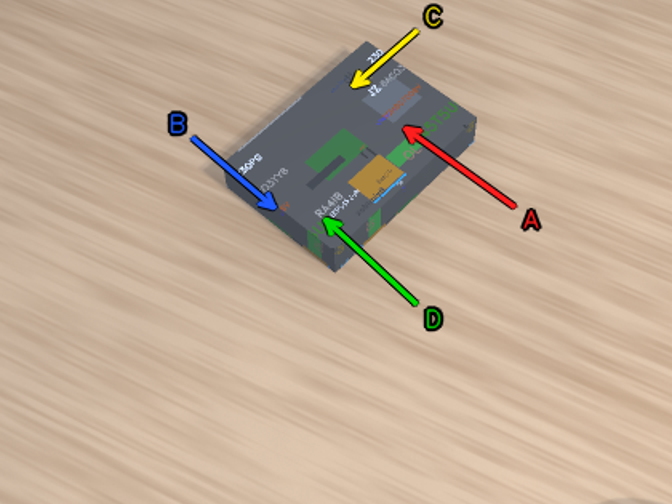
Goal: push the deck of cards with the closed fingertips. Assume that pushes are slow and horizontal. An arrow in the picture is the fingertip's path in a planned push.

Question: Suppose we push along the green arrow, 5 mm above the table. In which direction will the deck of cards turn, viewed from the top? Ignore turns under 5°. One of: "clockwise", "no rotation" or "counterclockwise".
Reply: clockwise
